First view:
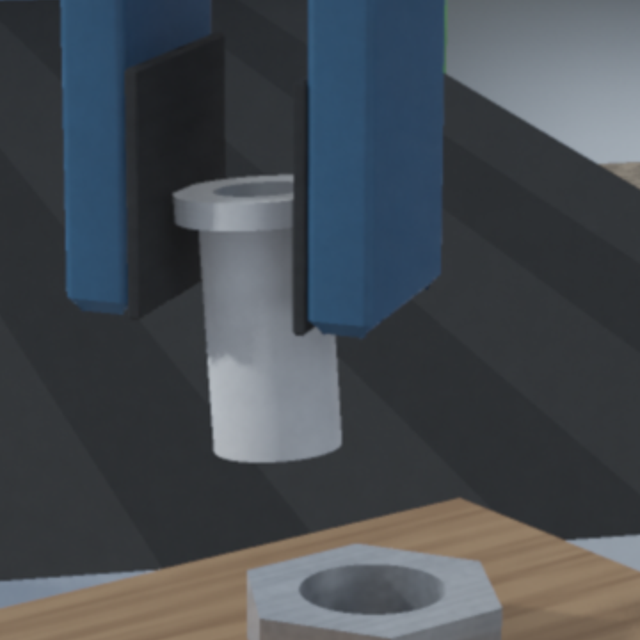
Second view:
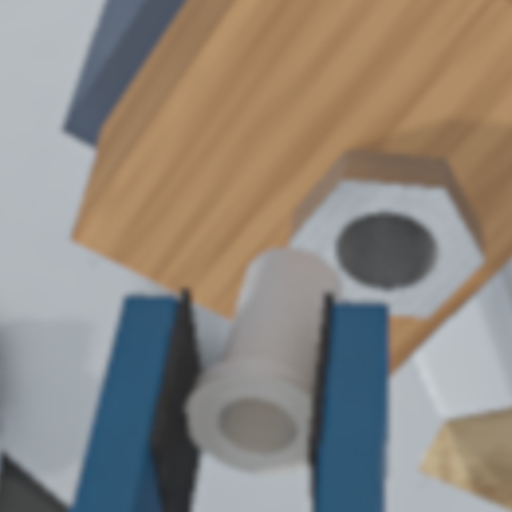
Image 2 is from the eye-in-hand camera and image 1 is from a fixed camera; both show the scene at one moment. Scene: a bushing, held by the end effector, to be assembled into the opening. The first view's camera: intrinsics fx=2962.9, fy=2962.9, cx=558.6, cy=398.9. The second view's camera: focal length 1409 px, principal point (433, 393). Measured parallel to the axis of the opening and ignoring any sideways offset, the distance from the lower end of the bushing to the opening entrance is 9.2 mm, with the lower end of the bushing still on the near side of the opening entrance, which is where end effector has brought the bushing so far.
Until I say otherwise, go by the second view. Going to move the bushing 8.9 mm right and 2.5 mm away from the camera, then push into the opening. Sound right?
Not yet. Swing the bushing's rear end 5° right, pivoting on its leading end. Then make that move, and push it straight in.
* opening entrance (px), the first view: (372, 588)
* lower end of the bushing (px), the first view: (278, 446)
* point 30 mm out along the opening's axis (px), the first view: (376, 193)
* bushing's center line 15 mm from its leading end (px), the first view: (265, 249)
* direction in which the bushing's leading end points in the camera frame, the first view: [0.04, 0.97, 0.23]
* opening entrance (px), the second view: (386, 252)
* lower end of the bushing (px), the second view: (294, 285)
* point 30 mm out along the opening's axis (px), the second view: (372, 471)
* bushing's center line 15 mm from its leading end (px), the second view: (266, 391)
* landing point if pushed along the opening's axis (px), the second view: (302, 224)
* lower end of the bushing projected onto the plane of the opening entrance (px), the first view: (278, 561)
